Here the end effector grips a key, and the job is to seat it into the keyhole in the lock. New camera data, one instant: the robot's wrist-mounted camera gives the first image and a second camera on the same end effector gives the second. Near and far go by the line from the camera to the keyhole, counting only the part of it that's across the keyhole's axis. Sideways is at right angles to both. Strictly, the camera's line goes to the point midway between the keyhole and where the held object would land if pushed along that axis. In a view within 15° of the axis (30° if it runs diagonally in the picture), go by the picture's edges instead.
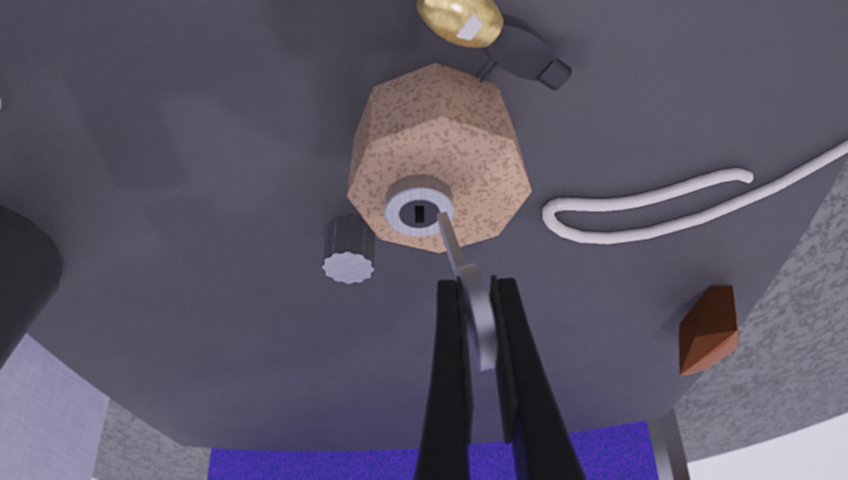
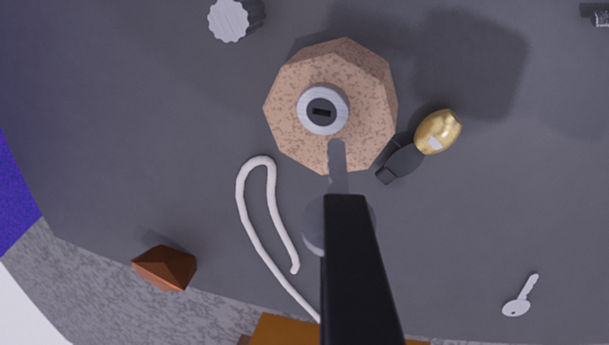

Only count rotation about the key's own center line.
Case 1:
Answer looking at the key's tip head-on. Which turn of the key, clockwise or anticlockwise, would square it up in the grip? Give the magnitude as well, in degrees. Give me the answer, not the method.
Anticlockwise, 6°

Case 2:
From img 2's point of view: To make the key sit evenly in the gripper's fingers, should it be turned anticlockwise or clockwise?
Clockwise
